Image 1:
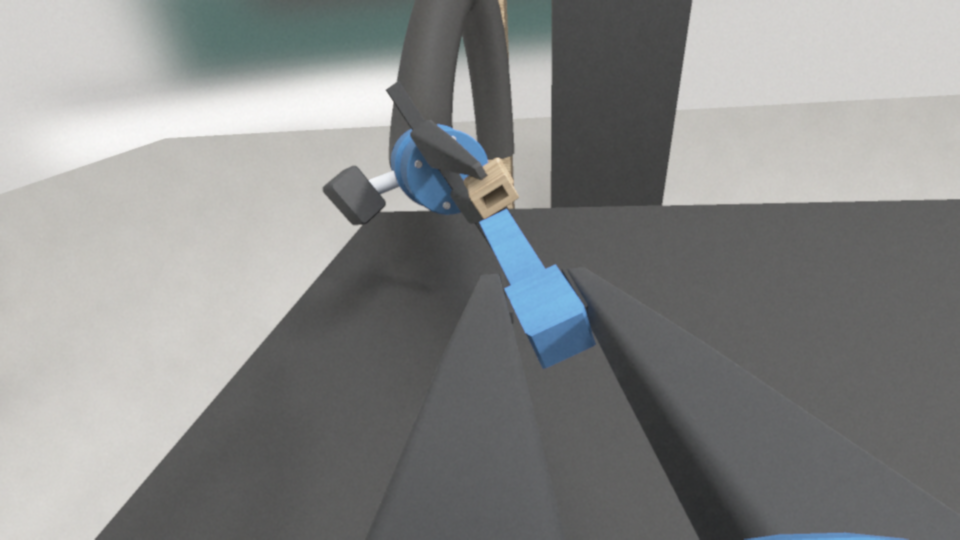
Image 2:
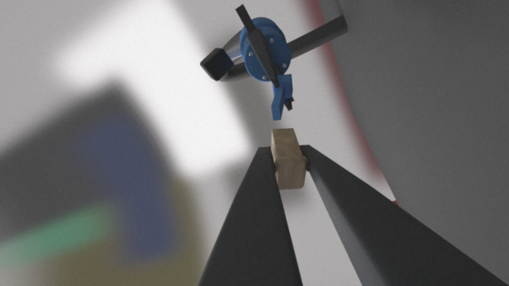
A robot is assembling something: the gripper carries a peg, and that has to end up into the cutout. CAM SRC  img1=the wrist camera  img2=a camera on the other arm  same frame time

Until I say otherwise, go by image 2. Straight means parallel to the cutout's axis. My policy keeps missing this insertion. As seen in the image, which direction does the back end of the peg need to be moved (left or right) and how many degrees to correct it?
Left, 12 degrees
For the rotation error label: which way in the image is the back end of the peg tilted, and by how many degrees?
Right, 12°
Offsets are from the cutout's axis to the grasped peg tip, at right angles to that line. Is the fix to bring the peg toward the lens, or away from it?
Away from the lens, 3 mm.
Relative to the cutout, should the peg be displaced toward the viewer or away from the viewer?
Away from the viewer
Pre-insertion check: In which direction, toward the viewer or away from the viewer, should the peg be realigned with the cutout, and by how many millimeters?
Away from the viewer, 3 mm
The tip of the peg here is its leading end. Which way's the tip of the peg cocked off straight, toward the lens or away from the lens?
Toward
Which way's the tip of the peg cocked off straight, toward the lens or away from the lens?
Toward
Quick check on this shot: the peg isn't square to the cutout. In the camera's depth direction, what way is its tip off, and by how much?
Toward the camera, 6°
